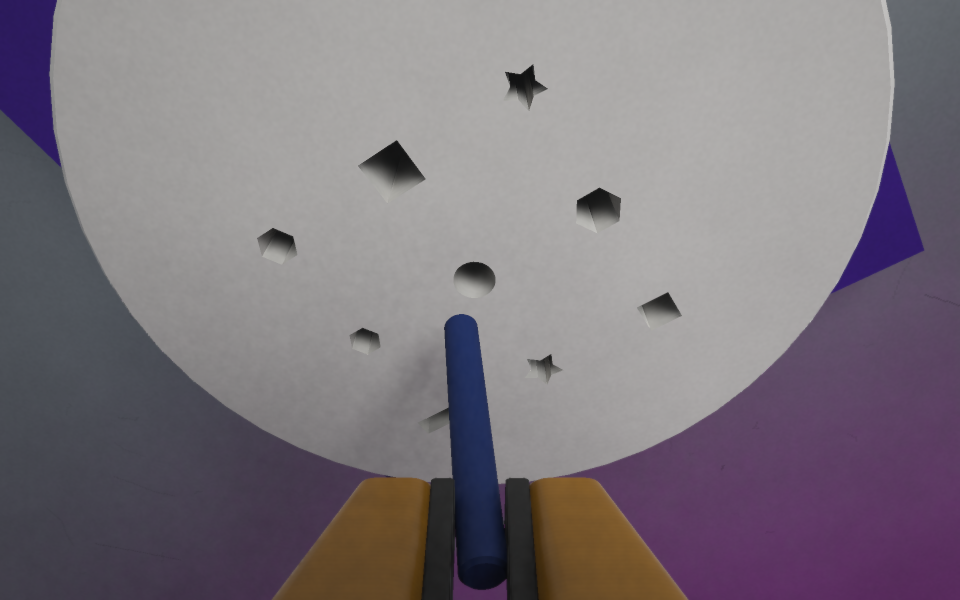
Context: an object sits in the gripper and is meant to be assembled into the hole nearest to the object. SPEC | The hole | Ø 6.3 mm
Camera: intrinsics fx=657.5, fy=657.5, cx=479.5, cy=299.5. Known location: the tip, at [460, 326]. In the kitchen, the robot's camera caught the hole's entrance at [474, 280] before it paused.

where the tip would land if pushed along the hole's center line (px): [462, 296]
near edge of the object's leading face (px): [461, 314]
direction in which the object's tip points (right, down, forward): [-0.08, -0.53, 0.84]
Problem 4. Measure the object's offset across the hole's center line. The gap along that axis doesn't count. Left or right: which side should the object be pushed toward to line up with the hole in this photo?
right
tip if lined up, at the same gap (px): [474, 309]
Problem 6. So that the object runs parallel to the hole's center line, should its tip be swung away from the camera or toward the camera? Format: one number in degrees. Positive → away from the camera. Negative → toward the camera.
-0.8
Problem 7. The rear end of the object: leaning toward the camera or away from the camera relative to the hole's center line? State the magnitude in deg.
toward, 0.8 degrees
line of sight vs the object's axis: 34.5 degrees
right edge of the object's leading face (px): [474, 326]
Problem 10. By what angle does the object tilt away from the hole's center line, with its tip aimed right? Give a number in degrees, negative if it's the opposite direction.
-4.4
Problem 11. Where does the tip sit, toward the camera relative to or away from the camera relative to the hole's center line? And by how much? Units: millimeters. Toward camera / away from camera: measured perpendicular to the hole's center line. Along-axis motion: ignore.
away, 3.0 mm
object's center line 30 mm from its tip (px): [476, 492]
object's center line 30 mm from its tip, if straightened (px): [453, 495]
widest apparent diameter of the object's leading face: 27 px
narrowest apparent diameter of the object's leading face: 22 px
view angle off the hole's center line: 31.1 degrees
